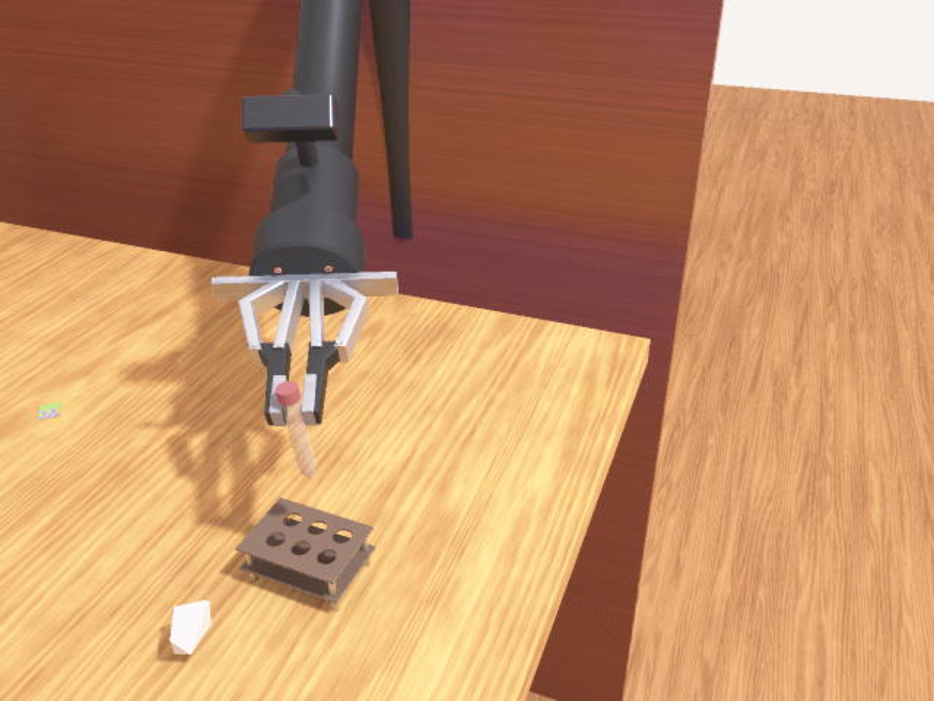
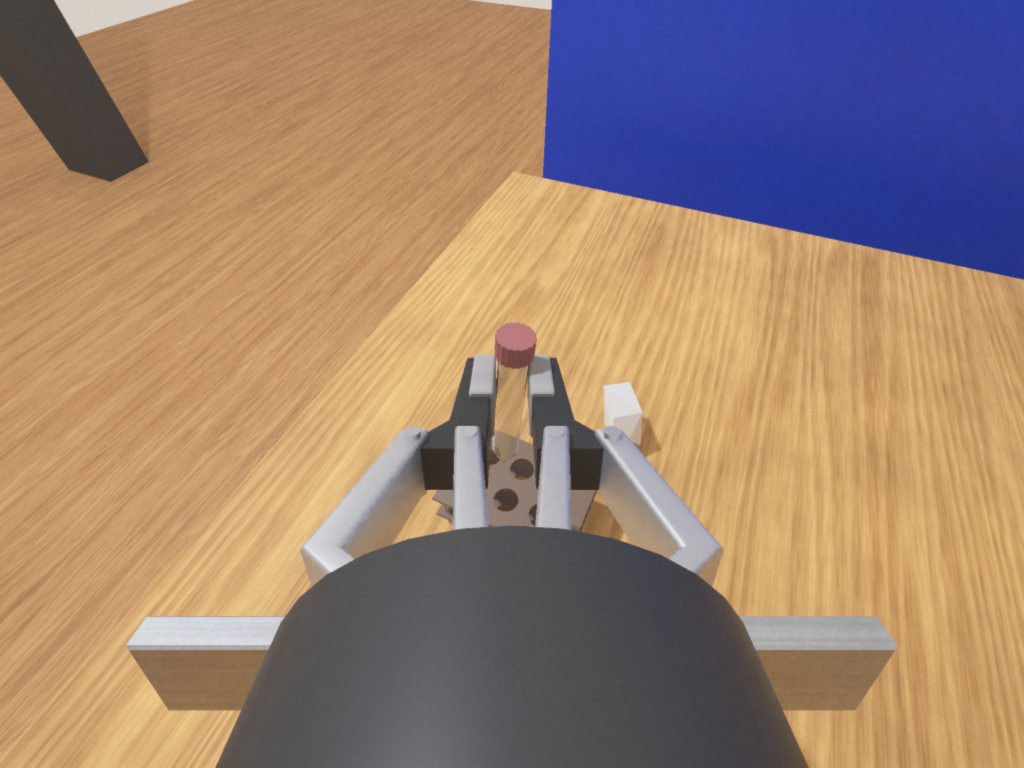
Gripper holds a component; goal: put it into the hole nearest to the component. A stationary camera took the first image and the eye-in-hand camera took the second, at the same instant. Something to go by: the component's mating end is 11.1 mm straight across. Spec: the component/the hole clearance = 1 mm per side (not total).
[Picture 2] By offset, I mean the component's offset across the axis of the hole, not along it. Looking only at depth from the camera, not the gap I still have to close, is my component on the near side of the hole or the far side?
It's on the near side.

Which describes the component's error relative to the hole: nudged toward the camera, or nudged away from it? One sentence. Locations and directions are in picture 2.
It's nudged toward the camera.

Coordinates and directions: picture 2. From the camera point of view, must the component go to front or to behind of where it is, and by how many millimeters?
To behind, 2 mm

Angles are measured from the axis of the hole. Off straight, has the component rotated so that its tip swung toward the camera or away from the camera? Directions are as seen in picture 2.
Toward the camera

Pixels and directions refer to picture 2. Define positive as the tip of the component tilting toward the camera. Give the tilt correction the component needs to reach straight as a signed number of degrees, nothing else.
-2

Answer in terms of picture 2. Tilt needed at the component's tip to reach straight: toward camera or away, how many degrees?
Away, 2°

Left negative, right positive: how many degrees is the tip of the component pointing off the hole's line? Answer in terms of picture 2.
-4°
